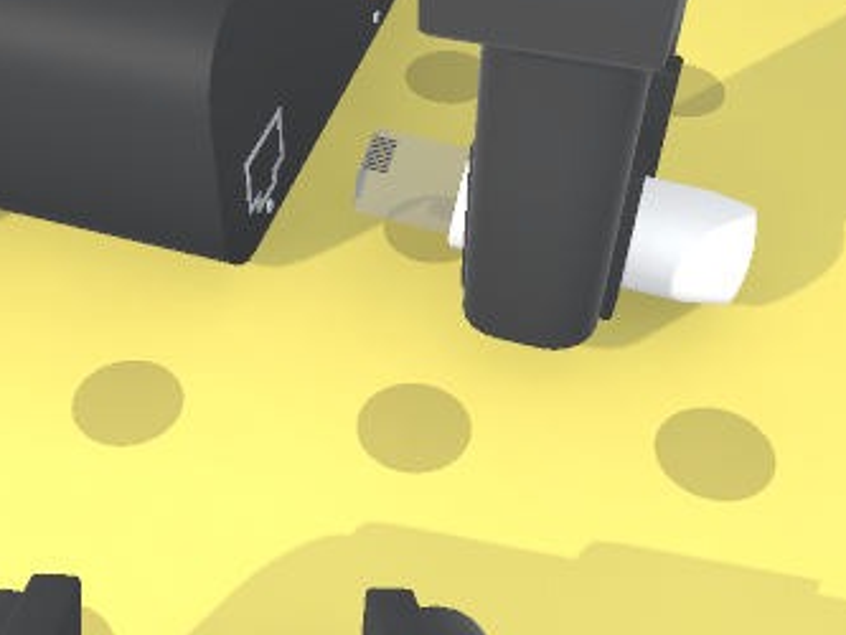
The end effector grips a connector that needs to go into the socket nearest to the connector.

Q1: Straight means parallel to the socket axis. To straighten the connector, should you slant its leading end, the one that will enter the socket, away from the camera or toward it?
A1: away
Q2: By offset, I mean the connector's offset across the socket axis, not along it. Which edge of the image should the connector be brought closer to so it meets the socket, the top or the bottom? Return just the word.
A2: bottom
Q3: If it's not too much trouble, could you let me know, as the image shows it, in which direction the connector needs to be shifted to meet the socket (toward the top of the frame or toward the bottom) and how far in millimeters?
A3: Toward the bottom of the frame, 1.8 mm
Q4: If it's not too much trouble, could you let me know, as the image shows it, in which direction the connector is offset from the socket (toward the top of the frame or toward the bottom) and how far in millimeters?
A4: Toward the top of the frame, 1.8 mm
